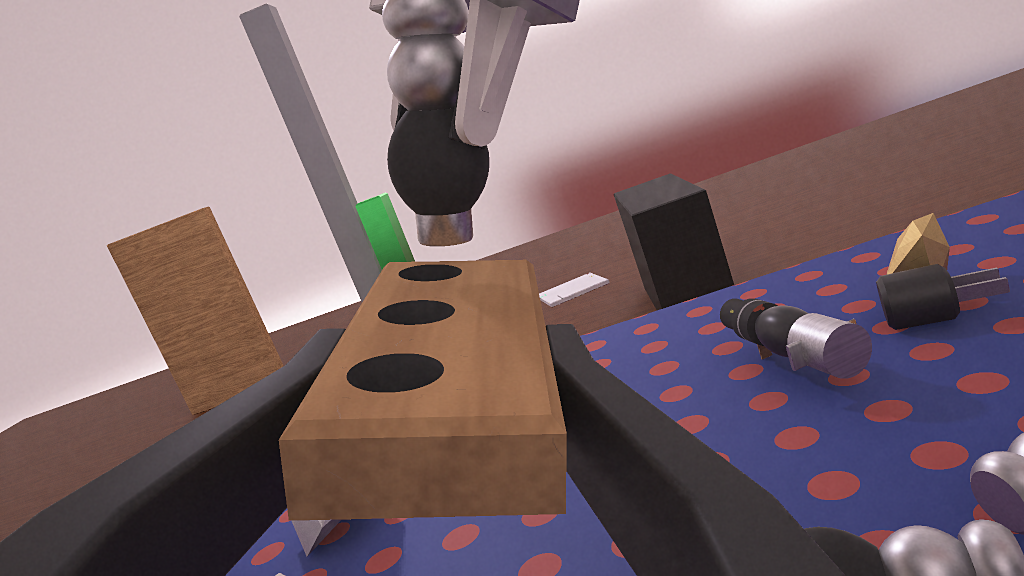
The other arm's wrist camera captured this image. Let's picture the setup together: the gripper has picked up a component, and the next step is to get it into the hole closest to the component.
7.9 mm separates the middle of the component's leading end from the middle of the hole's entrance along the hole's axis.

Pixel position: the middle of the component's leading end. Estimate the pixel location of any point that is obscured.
(445, 240)
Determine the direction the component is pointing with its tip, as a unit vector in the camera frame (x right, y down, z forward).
[0.06, 0.96, 0.29]
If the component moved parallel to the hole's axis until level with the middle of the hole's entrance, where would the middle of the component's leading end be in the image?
(447, 269)
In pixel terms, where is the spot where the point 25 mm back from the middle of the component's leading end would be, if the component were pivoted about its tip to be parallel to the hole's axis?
(441, 144)
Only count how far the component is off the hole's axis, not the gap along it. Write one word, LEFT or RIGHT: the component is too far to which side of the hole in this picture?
RIGHT
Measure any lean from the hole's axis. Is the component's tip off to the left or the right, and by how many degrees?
The right, 3°
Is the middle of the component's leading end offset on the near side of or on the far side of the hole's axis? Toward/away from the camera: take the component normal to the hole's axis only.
Far side
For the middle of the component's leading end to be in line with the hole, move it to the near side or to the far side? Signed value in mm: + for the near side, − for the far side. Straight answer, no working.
2.7
